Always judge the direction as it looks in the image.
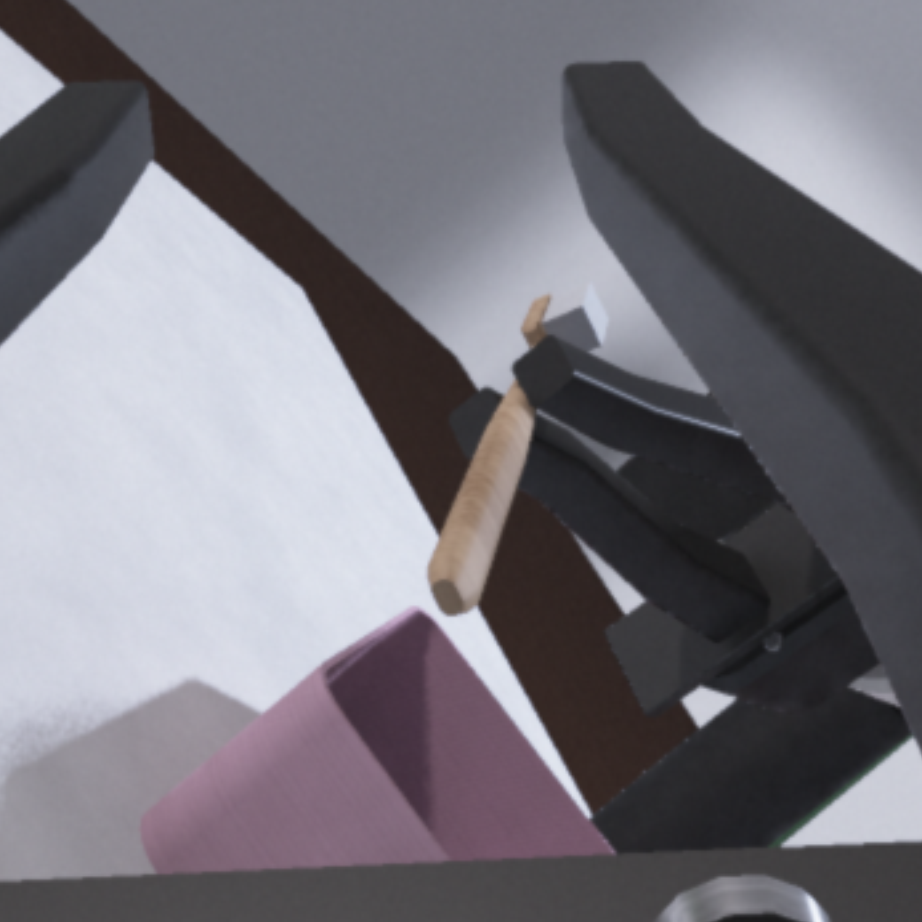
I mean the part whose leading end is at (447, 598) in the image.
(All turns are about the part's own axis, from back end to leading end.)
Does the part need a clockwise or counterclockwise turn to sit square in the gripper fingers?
Counterclockwise
